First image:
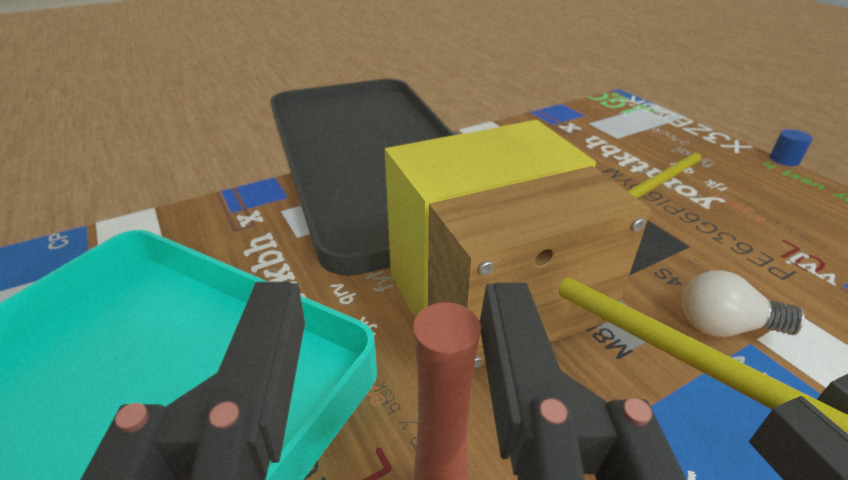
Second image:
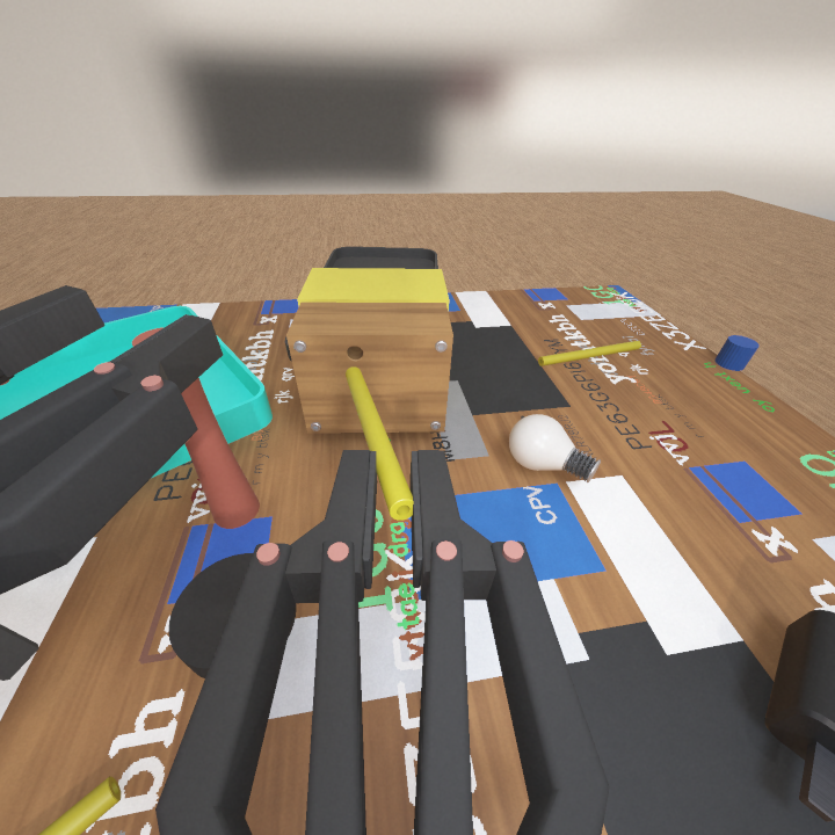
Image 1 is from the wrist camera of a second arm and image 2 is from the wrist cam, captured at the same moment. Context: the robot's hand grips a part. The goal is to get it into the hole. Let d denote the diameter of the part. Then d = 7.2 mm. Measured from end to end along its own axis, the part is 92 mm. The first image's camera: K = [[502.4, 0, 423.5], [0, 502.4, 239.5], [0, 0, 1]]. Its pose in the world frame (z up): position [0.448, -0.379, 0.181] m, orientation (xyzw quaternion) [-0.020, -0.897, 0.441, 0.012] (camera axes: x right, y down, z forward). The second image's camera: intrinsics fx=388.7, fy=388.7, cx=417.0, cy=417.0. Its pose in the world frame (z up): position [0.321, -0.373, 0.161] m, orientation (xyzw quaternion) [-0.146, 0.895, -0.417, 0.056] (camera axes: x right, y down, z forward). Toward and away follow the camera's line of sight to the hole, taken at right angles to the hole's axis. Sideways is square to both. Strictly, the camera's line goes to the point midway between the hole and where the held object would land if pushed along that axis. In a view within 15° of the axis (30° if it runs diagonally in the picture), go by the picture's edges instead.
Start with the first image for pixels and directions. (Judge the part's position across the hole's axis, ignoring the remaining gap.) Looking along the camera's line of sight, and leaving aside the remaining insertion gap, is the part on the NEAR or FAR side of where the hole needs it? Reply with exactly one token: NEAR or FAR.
FAR
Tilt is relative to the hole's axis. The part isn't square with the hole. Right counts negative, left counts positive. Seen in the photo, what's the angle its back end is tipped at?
-17°
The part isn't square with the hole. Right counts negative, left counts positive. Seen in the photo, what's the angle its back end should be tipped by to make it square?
17°
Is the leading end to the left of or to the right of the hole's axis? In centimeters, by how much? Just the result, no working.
0.15 cm left
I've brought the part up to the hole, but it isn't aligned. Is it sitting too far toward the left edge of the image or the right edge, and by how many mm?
The left edge, 1.5 mm
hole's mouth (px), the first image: [544, 258]
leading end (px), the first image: [565, 287]
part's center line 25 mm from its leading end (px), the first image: [629, 320]
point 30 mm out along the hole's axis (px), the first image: [596, 313]
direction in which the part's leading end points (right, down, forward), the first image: [-0.59, -0.34, 0.73]
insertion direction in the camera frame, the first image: [-0.39, -0.56, 0.73]
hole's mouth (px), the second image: [355, 353]
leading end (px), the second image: [353, 374]
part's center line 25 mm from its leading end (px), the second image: [362, 398]
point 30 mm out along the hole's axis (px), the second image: [349, 390]
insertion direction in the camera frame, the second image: [-0.04, -0.65, 0.76]
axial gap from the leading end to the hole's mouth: 1.36 cm
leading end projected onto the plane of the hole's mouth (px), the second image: [355, 358]
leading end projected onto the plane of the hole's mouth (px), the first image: [543, 263]
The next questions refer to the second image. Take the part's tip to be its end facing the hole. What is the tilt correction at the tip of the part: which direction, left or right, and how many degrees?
Right, 11°
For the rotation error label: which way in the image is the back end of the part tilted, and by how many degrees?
Right, 11°
